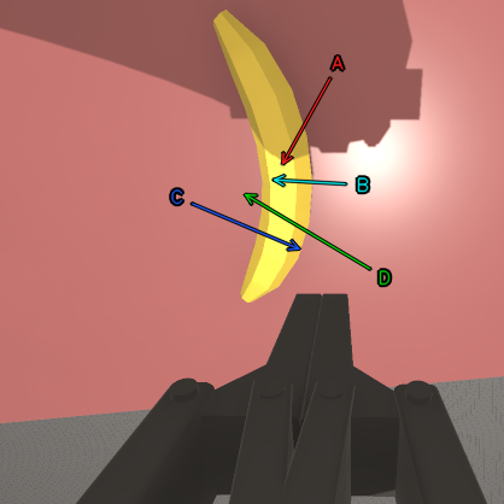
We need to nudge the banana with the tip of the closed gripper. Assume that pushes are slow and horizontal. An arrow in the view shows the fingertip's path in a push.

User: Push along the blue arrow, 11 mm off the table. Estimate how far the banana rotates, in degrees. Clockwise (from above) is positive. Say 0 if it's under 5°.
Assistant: -26
